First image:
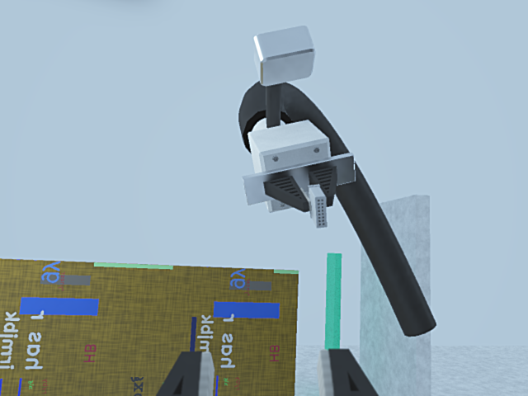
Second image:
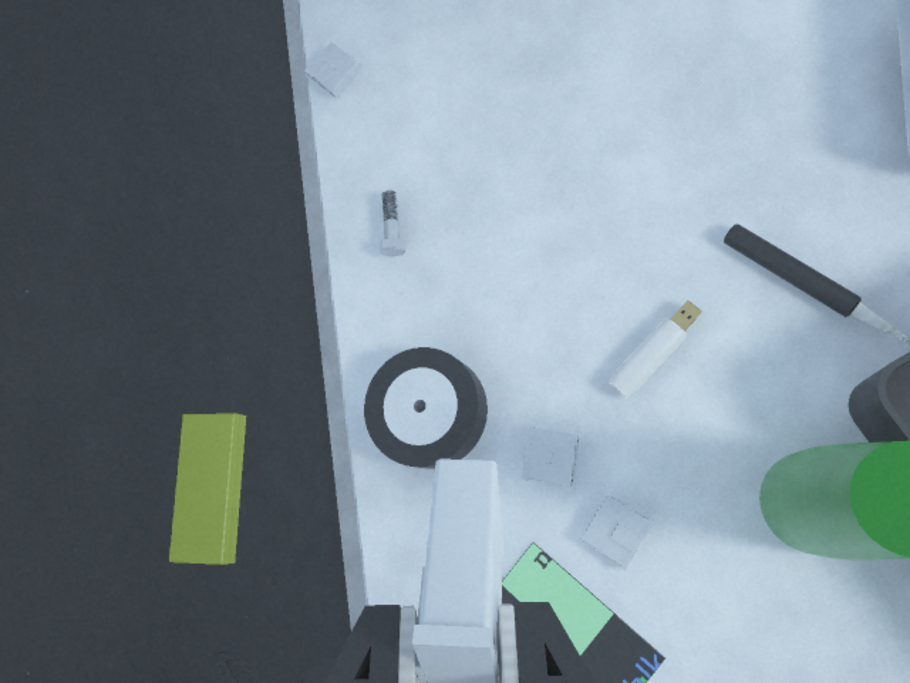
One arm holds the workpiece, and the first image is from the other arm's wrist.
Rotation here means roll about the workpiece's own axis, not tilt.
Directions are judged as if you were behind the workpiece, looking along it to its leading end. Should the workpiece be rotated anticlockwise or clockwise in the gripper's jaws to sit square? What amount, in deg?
clockwise, 4.5 deg

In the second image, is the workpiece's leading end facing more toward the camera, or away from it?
away
